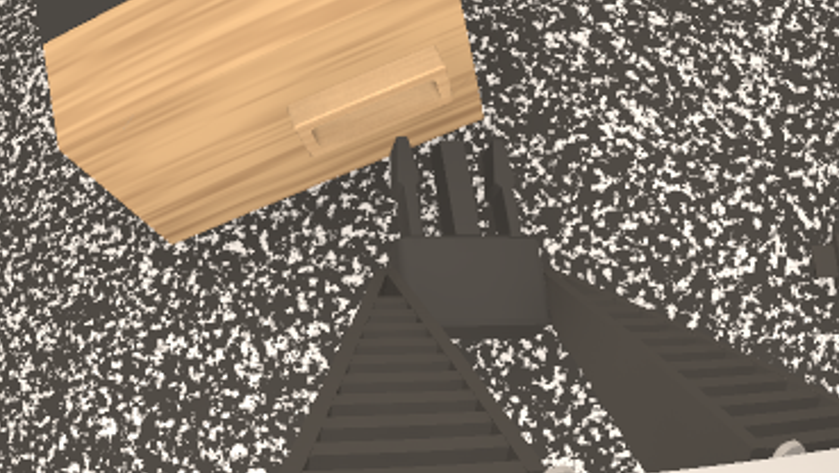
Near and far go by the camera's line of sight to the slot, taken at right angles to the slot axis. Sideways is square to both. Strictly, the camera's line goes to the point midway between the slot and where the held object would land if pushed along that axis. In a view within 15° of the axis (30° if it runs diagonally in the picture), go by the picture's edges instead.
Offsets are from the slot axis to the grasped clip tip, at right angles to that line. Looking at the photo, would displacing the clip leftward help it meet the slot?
Yes
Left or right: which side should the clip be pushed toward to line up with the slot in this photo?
left
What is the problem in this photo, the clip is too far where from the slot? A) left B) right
B
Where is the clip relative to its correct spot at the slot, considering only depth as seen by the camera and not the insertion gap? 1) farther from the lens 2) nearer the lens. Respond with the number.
1
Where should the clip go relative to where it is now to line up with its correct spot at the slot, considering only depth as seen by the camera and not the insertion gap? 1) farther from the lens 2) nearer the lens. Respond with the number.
2
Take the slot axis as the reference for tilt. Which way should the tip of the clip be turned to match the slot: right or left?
Left
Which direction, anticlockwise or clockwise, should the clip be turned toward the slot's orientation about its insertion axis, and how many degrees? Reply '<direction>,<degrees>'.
anticlockwise,24.2
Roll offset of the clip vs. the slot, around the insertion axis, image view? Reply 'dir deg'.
cw 24.2
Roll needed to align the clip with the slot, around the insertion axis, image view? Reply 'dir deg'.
ccw 24.2
